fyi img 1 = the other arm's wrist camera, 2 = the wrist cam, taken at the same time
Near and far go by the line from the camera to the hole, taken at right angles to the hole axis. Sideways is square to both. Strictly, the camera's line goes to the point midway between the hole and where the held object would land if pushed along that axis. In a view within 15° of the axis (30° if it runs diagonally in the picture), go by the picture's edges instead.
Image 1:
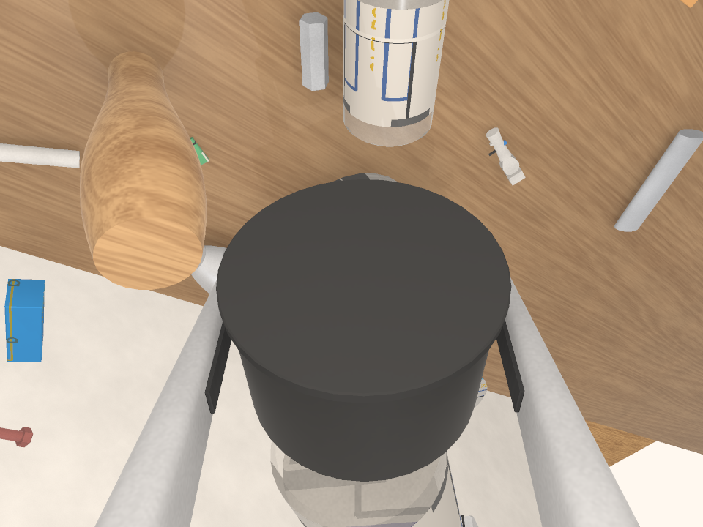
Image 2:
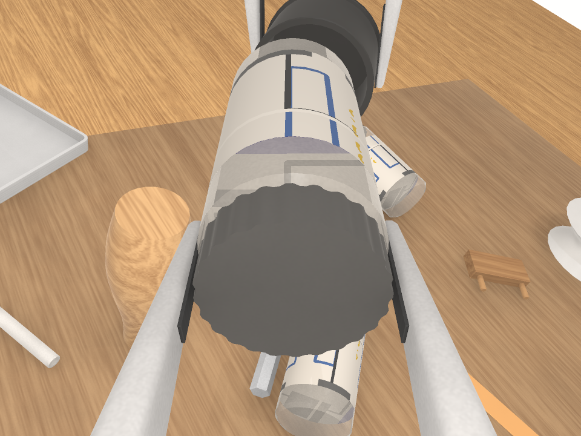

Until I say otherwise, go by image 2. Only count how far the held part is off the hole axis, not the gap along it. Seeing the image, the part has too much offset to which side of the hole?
The left
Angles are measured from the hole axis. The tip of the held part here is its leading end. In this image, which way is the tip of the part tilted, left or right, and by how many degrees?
Left, 10 degrees
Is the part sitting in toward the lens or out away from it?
in
